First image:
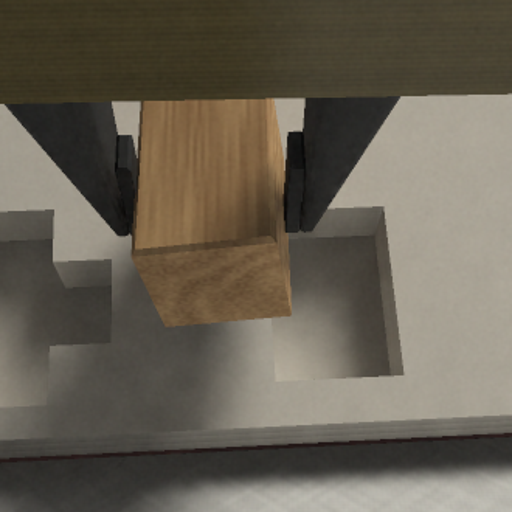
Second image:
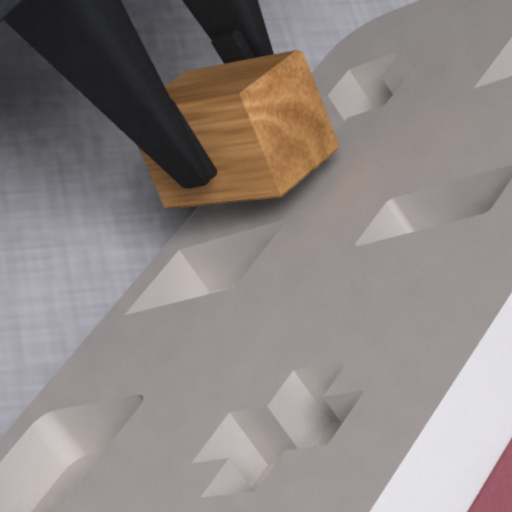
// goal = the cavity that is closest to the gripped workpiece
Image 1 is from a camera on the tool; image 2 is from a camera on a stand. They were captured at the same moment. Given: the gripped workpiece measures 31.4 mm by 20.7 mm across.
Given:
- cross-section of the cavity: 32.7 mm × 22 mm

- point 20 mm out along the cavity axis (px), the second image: (148, 189)
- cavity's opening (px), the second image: (204, 267)
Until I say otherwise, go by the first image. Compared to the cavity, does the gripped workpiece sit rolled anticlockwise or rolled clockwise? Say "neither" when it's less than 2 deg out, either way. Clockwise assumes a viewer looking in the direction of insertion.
neither
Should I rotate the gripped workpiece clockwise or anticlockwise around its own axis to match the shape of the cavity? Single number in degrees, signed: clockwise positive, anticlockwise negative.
-1
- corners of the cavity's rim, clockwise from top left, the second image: (179, 249), (288, 218), (233, 287), (123, 315)
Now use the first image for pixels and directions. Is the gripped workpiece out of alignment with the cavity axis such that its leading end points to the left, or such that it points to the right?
right
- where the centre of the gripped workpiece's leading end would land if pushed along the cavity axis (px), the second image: (270, 207)
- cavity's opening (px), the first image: (331, 290)
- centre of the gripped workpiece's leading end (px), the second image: (251, 180)
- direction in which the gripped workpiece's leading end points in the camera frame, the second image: [0.40, 0.86, 0.33]
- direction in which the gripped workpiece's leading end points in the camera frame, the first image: [0.14, 0.46, 0.87]
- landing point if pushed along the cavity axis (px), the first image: (229, 261)
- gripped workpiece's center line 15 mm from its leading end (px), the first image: (212, 188)
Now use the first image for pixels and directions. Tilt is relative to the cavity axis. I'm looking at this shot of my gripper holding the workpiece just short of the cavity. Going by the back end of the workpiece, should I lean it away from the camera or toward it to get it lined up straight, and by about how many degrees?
Toward the camera, 7°
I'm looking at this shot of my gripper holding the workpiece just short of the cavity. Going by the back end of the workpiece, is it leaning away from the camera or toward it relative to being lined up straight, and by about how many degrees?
Away from the camera, 7°
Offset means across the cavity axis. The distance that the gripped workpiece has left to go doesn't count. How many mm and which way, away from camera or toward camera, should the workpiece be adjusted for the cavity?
4 mm toward the camera.
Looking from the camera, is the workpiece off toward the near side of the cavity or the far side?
Far side
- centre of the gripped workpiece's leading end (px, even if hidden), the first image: (228, 243)
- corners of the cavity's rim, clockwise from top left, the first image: (264, 211), (383, 206), (404, 375), (275, 381)
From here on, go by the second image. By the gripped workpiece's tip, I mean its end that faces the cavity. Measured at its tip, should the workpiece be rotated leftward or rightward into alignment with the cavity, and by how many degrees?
Rightward, 12°
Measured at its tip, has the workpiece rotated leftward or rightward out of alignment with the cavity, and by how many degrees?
Leftward, 12°
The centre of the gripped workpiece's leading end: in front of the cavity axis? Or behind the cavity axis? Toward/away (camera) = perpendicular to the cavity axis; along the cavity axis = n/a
behind
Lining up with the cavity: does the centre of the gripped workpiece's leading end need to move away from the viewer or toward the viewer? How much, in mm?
7 mm toward
